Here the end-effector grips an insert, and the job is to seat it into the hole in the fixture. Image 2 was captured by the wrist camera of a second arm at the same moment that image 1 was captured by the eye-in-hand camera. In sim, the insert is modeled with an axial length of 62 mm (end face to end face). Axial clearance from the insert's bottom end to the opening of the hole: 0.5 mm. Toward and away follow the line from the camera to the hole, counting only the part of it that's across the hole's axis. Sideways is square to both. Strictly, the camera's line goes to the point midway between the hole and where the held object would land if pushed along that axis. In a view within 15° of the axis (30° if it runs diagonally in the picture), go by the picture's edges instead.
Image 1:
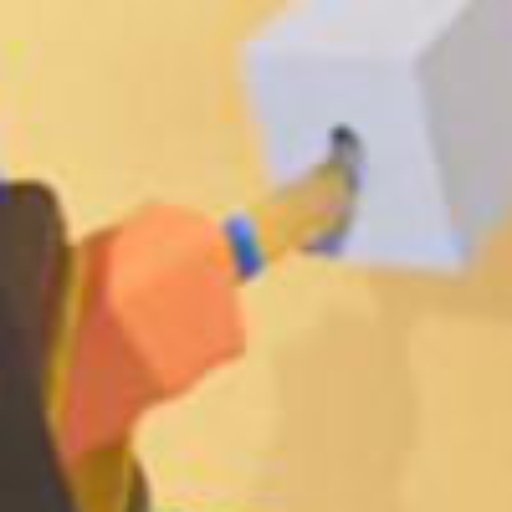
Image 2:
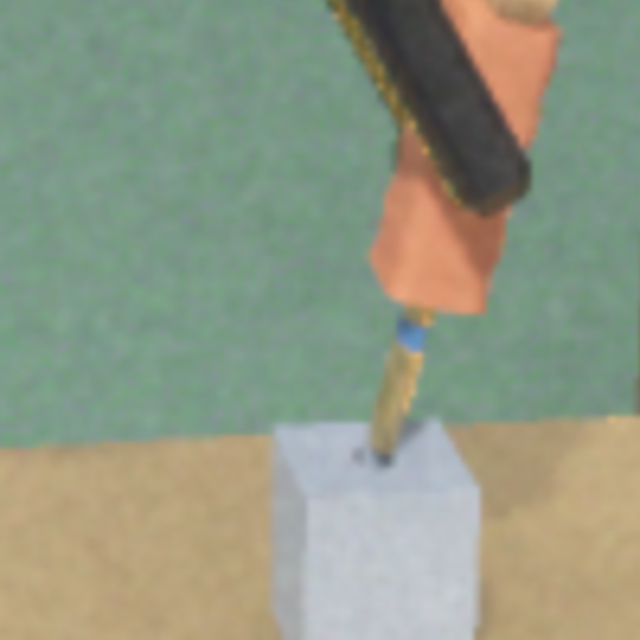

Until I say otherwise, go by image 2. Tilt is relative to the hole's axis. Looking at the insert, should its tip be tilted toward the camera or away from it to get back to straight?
toward

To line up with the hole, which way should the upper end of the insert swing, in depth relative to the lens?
Away from the lens

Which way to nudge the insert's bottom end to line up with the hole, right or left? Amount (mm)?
0.6 mm left

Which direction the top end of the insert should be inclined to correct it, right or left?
It should be inclined to the left.

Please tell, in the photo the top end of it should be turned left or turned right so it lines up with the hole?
left

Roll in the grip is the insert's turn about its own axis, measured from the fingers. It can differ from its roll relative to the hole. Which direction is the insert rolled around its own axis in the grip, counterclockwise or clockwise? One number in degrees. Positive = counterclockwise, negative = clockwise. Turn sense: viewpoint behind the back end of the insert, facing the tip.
+1

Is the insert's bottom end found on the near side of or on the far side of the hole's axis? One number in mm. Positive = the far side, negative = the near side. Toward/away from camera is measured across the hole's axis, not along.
+1.9

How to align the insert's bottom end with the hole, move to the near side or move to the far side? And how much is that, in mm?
1.9 mm to the near side
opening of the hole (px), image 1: (348, 161)
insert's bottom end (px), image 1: (339, 185)
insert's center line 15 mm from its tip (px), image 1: (181, 284)
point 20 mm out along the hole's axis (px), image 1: (194, 328)
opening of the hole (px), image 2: (373, 457)
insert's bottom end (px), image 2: (380, 443)
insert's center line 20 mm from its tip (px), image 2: (446, 213)
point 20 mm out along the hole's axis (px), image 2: (377, 214)
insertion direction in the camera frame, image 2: [0.03, 0.90, 0.43]
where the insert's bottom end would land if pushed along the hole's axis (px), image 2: (380, 448)
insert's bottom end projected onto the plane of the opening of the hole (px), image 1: (342, 182)
